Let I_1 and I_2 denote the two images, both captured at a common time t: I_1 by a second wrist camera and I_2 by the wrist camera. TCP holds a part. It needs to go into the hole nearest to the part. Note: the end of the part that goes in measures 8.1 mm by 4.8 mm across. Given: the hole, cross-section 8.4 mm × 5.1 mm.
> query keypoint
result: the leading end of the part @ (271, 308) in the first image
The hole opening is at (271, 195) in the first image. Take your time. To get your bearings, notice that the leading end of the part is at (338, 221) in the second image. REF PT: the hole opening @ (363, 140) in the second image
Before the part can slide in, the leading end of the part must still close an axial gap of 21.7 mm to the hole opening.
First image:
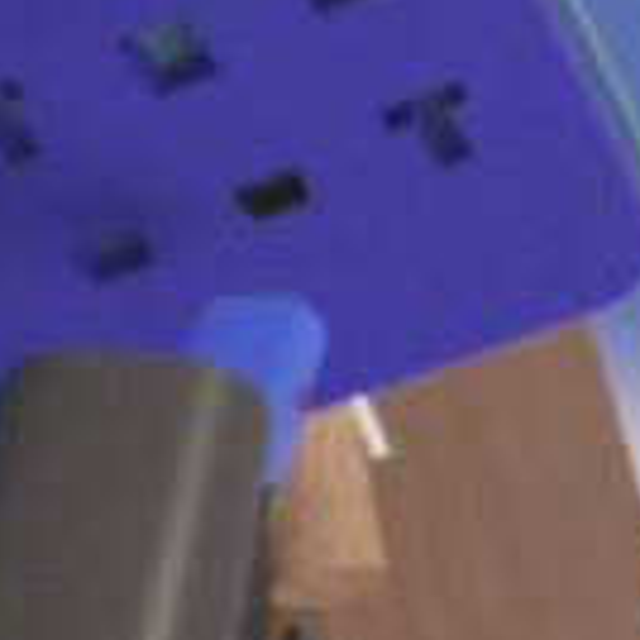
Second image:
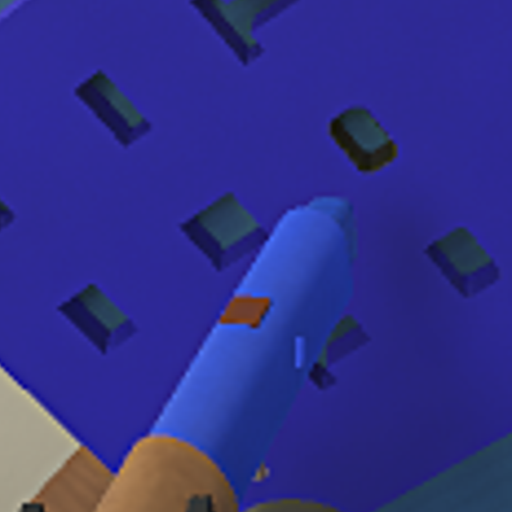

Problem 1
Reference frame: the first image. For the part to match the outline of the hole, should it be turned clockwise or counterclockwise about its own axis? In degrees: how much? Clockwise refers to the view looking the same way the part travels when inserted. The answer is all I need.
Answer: counterclockwise, 30°
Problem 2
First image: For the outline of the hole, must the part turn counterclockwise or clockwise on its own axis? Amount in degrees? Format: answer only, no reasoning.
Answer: counterclockwise, 30°
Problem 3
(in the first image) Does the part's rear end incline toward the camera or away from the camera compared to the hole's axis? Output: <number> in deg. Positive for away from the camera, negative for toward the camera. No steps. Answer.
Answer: -20
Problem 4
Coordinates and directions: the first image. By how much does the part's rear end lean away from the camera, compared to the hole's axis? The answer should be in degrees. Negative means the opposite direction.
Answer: -20
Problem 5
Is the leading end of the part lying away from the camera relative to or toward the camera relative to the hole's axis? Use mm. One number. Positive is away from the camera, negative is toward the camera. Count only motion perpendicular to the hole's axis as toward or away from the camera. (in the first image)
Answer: -2.2
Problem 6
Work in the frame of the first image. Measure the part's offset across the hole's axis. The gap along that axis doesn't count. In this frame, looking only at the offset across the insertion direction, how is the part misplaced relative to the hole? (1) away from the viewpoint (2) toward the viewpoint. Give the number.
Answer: 2
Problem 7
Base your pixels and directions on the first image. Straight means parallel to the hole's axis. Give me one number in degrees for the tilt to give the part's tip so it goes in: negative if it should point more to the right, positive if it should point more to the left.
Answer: +8°
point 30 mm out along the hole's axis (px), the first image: (261, 376)
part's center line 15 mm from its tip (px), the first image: (247, 366)
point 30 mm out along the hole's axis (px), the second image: (357, 263)
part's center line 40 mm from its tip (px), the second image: (191, 476)
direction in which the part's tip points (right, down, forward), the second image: [0.24, -0.71, 0.66]
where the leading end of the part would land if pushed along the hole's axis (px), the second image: (344, 136)
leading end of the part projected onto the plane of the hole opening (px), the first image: (277, 181)
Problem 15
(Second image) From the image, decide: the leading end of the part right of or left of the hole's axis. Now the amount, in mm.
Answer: left, 2.3 mm
